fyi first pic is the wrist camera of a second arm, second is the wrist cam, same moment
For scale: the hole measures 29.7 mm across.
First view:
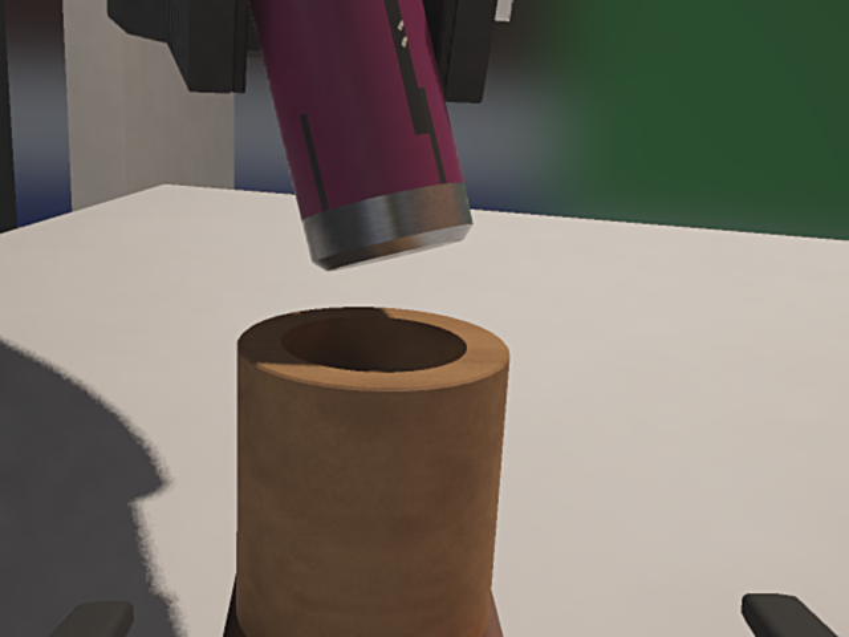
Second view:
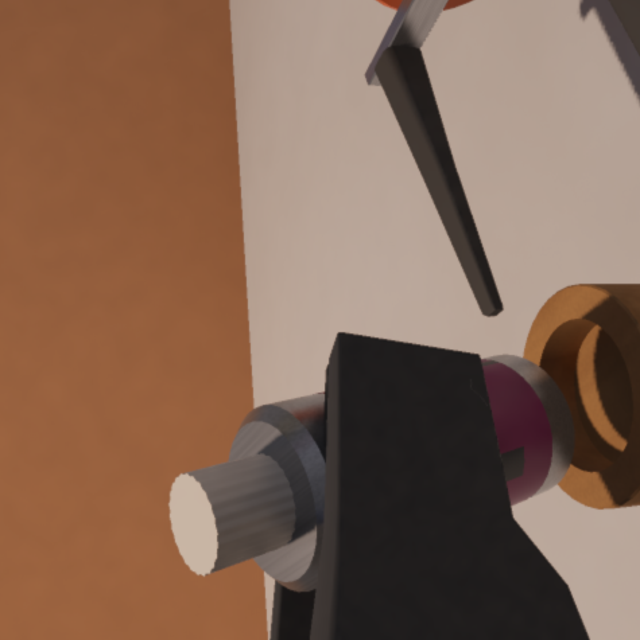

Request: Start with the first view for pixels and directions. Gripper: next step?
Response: Tilt the gripped bottle's rear end 16° to the right and 14° nearer to the camera, pivoting on its leading end. Move the gripped bottle 2.8 mm to the left and 3.8 mm nearer to the camera. Then slide it straight in.
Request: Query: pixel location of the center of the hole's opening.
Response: (374, 342)
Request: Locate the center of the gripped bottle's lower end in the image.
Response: (395, 255)
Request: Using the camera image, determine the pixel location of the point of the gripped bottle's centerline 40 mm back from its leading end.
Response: (337, 9)
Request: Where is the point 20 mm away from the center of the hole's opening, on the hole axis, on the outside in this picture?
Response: (379, 218)
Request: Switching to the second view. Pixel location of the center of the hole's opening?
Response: (580, 394)
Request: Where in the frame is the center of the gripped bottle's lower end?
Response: (519, 422)
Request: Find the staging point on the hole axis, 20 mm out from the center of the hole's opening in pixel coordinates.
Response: (490, 399)
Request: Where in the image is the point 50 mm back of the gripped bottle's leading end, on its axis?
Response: (310, 487)
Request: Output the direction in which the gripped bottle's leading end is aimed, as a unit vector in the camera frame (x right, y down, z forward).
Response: [0.77, -0.07, 0.63]
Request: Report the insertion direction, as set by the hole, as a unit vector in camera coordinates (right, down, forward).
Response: [0.95, 0.00, 0.32]
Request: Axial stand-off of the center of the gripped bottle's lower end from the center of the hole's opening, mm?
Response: 13.4 mm
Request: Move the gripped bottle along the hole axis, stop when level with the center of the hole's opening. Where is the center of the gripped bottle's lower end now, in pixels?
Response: (579, 417)
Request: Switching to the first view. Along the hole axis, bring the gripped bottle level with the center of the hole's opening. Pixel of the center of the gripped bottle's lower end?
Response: (391, 335)
